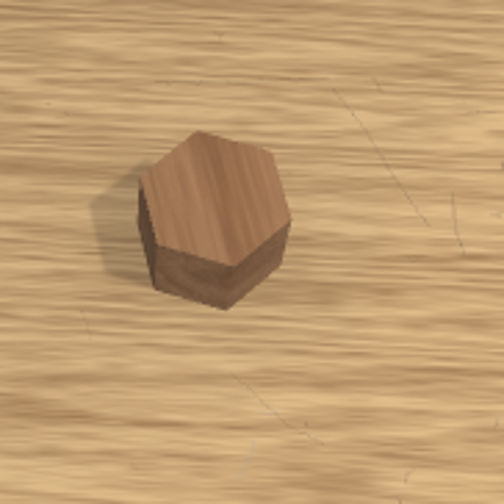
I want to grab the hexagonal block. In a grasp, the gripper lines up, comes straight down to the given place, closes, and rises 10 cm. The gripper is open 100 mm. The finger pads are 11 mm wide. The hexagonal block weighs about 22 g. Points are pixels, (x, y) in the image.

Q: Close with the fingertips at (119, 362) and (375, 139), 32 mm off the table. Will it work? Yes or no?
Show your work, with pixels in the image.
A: Way in: clear.
Between the pads: nothing. They close 2 mm short of it.
Answer: No
